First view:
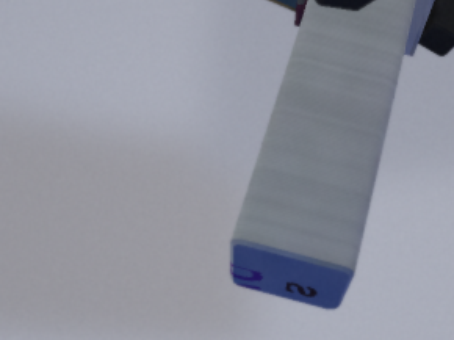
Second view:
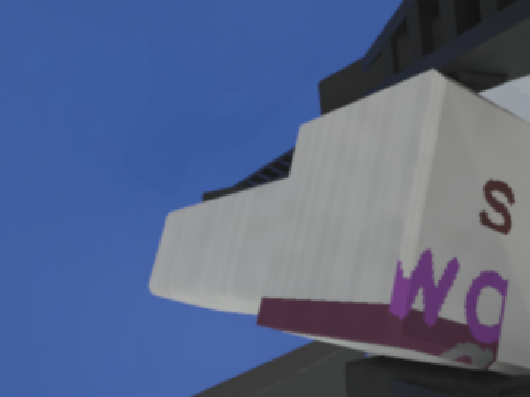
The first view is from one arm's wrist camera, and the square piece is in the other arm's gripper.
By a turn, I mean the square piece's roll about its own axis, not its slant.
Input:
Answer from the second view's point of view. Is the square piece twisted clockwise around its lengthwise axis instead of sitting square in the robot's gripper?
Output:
yes

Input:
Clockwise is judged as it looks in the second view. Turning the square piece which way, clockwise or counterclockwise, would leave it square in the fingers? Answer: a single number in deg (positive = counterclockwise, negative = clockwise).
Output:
19

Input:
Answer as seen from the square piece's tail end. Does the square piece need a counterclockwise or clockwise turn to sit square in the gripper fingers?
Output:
counterclockwise
